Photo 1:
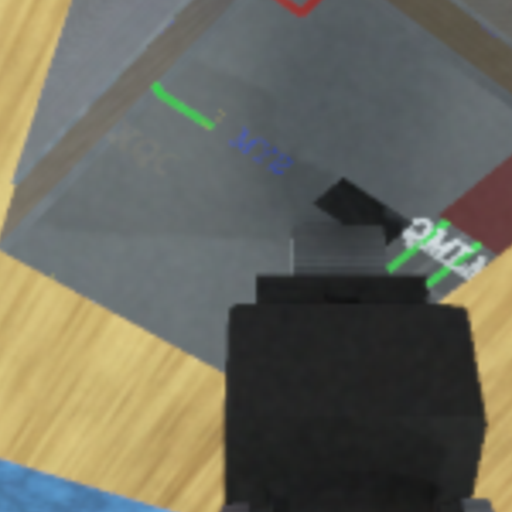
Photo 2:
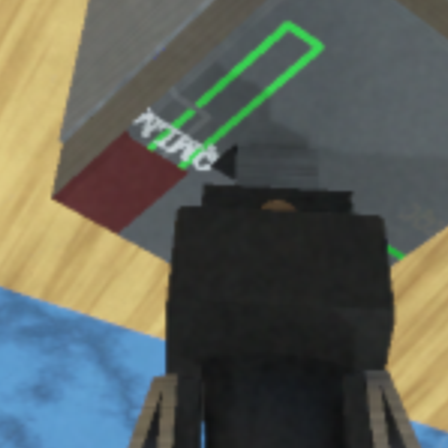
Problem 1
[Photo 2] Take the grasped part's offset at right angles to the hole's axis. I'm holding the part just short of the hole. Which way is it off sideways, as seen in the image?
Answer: Right.
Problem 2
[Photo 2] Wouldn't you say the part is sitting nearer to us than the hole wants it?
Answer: Yes
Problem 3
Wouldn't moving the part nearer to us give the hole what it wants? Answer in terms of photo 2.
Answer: No
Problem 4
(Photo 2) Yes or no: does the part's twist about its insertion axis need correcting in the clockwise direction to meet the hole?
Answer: Yes
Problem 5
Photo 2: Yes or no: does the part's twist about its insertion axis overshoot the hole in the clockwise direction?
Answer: No
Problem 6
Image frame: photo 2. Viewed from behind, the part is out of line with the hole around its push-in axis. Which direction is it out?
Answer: Counterclockwise
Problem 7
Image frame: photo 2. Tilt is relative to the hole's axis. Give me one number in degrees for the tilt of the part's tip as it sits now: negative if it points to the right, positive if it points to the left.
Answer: -2°
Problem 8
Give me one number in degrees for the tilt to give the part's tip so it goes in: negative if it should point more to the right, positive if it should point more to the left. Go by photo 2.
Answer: +2°
